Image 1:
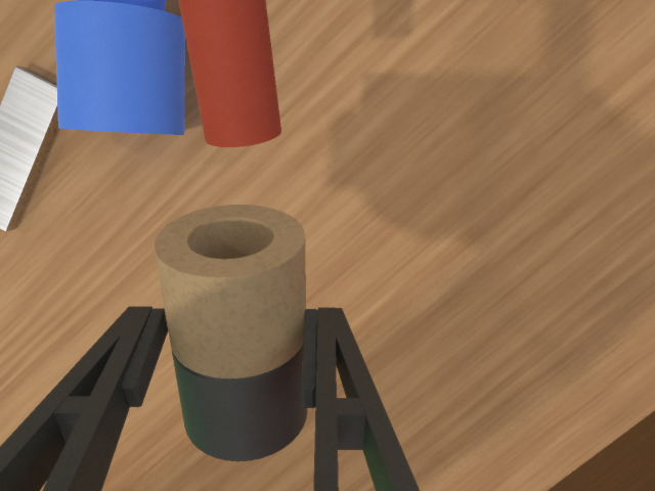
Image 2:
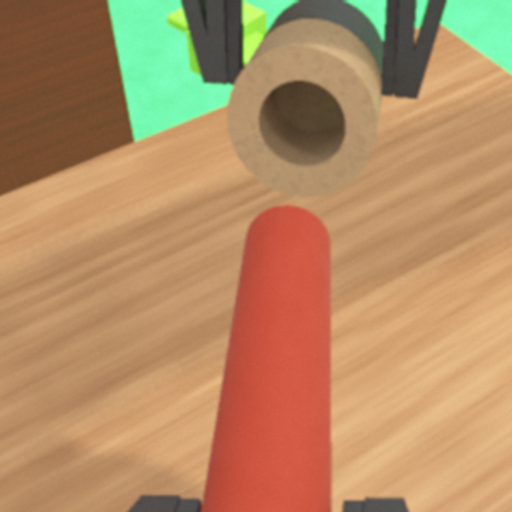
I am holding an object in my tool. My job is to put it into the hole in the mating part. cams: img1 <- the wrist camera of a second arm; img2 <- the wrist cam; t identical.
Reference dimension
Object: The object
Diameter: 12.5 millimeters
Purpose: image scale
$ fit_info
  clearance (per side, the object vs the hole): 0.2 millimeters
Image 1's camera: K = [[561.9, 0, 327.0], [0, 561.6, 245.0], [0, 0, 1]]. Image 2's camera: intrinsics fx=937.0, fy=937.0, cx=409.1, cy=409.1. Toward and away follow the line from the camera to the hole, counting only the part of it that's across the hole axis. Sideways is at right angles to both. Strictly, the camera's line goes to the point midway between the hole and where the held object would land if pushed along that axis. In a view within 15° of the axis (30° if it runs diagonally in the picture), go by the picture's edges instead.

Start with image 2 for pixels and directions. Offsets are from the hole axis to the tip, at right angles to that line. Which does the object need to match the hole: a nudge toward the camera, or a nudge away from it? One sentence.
It needs a nudge toward the camera.
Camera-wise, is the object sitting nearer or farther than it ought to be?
farther
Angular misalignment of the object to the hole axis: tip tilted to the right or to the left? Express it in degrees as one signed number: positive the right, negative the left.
-5
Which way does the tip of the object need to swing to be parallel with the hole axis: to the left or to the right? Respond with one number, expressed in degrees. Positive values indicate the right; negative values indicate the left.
5
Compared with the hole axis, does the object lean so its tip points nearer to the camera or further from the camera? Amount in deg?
0°
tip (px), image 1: [243, 134]
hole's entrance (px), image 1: [230, 236]
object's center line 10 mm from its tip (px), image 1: [233, 71]
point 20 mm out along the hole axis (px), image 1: [219, 104]
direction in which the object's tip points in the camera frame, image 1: [0.08, 0.88, 0.47]
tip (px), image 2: [288, 244]
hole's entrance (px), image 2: [302, 124]
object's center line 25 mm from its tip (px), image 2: [281, 334]
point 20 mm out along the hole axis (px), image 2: [285, 172]
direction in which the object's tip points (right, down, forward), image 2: [-0.07, -0.59, 0.80]
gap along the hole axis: 11 mm
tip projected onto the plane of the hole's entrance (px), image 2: [296, 215]
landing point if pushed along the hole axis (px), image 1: [247, 196]
